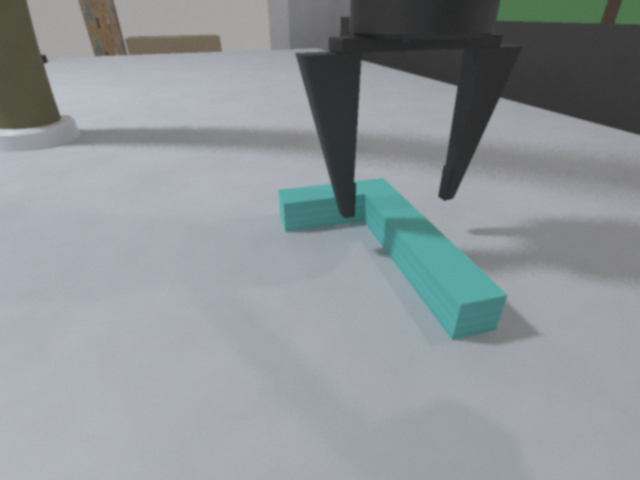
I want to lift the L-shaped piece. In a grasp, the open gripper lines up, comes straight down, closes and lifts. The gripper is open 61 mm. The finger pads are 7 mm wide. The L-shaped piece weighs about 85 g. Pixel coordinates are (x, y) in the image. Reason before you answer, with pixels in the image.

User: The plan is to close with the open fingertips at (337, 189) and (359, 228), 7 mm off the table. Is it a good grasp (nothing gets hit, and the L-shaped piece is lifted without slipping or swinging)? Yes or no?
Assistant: Way in: clear.
The fingers overlap it by 14 mm from their tips.
Width at the pads: 22 mm
Once gripped, the pads press on it head-on.
Weight: about 85 g
Center of mass: (380, 228), 41 mm horizontally from the middle of where it's gripped
The pads can hold that.
Answer: Yes
